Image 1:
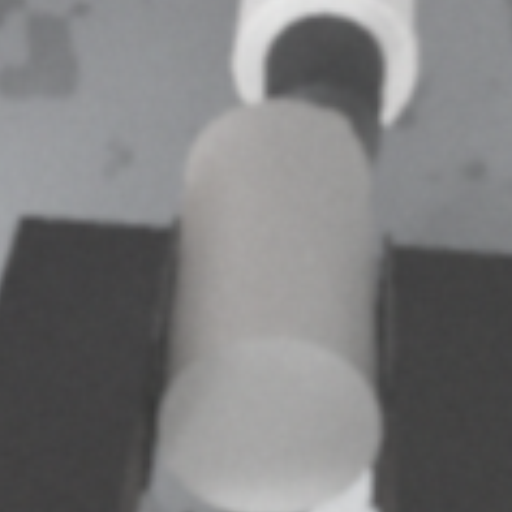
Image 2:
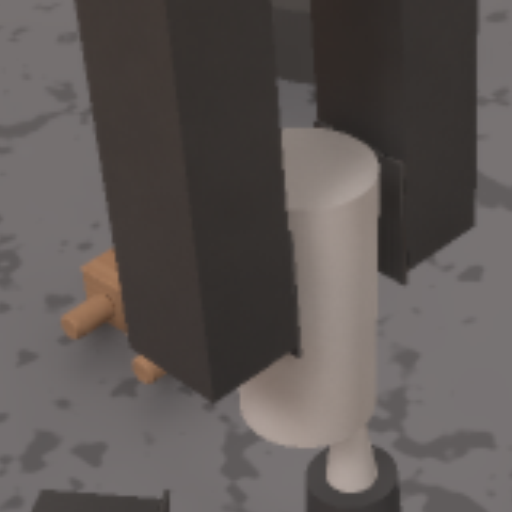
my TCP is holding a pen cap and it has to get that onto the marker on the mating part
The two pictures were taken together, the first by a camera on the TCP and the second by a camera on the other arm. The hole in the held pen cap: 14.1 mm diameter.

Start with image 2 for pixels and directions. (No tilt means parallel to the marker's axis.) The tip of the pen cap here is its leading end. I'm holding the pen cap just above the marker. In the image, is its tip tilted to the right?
No
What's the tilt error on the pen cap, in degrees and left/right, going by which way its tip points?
2.4° left
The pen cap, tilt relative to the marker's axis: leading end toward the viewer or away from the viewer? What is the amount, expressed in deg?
Toward, 0.2°
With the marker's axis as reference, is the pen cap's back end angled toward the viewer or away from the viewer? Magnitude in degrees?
Away, 0.2°
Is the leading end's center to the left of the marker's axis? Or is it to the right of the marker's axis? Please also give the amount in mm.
Left, 5 mm
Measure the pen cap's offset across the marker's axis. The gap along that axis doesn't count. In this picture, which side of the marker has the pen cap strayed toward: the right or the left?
It has strayed toward the left.
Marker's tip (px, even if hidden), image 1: [318, 191]
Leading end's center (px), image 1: [277, 177]
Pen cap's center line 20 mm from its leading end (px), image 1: [273, 313]
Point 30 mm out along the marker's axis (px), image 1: [306, 396]
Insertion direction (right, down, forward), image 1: [0.01, -0.36, 0.93]
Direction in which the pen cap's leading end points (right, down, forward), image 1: [-0.02, -0.38, 0.92]
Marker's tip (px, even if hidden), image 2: [348, 417]
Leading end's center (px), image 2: [307, 402]
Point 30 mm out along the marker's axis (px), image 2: [338, 216]
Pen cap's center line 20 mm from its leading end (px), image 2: [305, 269]
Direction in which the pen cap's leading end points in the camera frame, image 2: [-0.03, 0.82, 0.57]
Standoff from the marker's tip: 3 mm
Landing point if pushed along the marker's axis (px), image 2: [309, 421]
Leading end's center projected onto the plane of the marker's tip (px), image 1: [279, 159]
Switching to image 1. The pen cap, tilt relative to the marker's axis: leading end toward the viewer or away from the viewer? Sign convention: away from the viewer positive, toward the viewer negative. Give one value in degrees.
-1.5
